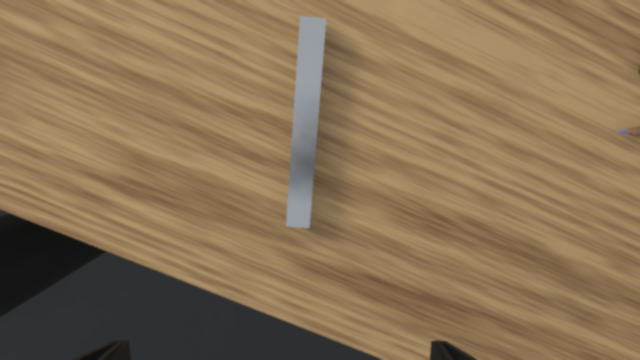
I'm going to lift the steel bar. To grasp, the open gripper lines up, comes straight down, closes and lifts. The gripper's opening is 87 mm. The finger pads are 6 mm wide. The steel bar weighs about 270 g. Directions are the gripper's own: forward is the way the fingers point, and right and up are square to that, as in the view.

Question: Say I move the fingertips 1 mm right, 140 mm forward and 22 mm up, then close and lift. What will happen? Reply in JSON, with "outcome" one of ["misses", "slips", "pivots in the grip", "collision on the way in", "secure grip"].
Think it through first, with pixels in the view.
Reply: Open fingertips: [241, 182] and [365, 183]
Their height above the table: 19 mm
Way in: clear.
Between the pads: nothing. They close 6 mm short of it.
Answer: {"outcome": "misses"}
